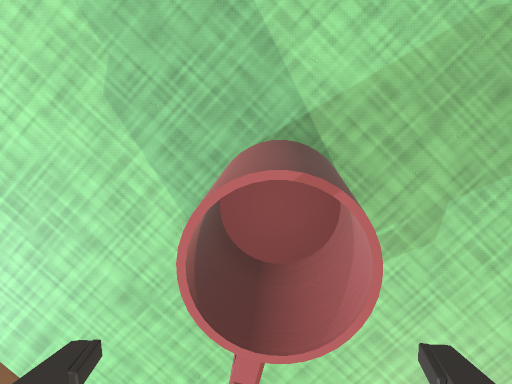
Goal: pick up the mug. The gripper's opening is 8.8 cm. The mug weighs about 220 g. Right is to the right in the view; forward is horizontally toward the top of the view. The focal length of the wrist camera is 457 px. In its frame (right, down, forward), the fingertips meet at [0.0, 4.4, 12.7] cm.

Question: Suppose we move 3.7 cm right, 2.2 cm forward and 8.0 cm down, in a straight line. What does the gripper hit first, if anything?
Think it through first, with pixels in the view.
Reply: Path of the gripper's tip: [256, 349] to [352, 204]
Height above the table: 13.9 cm to 5.9 cm
After 4.6 cm, a finger hits the mug at [187, 253].
Answer: The mug
